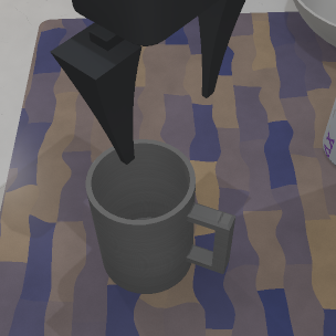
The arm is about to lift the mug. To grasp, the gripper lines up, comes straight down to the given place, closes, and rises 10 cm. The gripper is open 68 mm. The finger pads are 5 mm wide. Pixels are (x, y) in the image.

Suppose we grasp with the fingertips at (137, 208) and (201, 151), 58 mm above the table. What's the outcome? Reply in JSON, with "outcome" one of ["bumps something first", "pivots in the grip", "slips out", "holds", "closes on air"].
{"outcome": "holds"}
